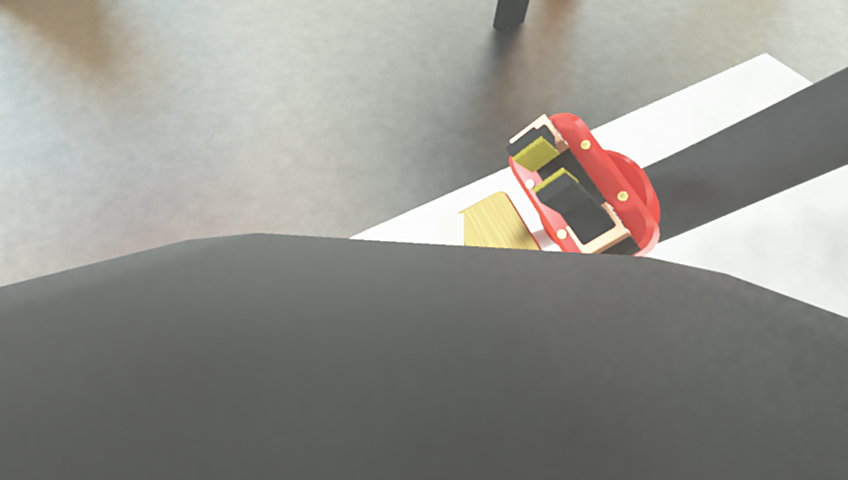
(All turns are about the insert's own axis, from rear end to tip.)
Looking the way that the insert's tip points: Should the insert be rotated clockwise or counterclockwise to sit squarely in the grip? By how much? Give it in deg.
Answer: 4.2 degrees counterclockwise
